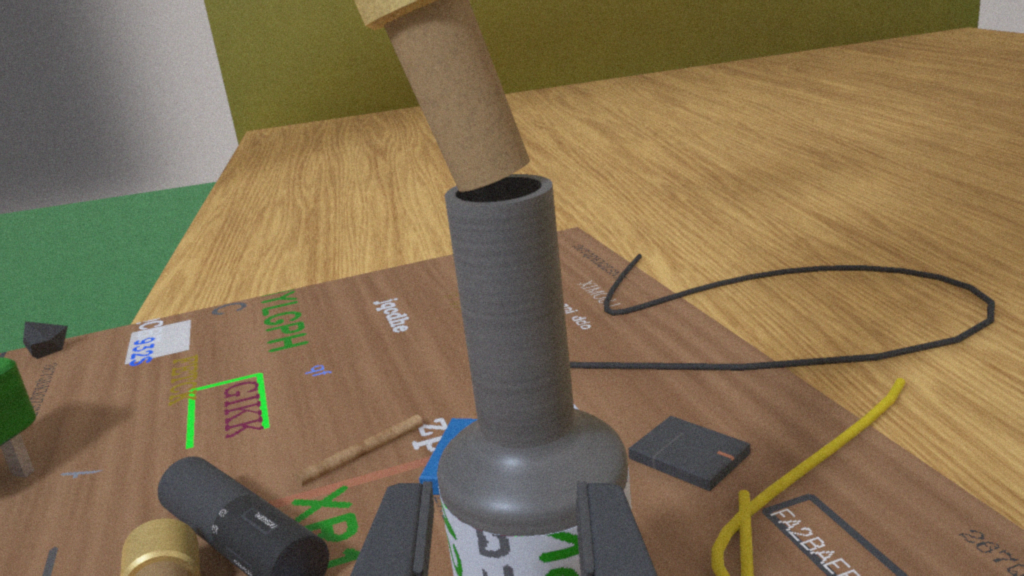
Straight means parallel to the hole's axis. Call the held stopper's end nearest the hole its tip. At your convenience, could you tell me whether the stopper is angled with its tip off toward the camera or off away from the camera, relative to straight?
Toward
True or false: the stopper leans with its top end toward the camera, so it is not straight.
False
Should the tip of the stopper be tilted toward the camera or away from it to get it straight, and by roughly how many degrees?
Away from the camera, 5.0°
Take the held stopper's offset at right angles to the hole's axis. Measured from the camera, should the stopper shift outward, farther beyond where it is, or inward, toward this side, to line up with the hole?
Inward
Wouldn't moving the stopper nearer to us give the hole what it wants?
Yes
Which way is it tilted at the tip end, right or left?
right
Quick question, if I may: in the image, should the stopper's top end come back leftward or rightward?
It should come back 15.6° rightward.
